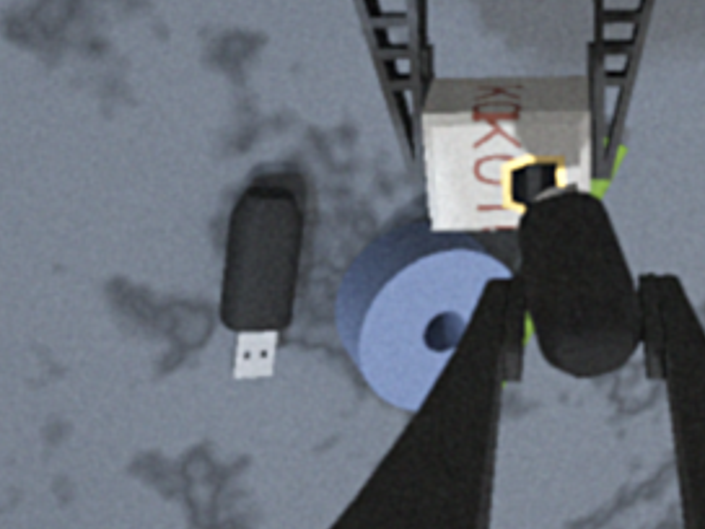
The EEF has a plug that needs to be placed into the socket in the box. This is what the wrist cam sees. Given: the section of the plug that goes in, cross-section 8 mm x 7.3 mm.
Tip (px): [559, 211]
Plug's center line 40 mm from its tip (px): [590, 331]
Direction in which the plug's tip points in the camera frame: [-0.12, -0.26, 0.96]
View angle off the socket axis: 28°
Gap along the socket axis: 13.3 mm
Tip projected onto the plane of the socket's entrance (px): [560, 171]
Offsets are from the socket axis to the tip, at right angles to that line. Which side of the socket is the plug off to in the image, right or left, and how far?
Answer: Right, 4.2 mm
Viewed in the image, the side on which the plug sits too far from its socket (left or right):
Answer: Right
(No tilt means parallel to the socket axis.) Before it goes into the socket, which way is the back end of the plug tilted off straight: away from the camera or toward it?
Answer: The back end is tilted 10° toward the camera.
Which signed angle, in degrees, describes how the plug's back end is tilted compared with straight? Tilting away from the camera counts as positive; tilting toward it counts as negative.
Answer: -10°
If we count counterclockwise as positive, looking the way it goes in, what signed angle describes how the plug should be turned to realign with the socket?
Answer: -13°
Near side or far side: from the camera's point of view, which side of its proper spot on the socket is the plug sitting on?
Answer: Near side
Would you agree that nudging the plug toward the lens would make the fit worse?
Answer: Yes
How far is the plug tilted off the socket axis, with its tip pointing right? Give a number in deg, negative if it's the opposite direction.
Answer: -5
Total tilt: 11°
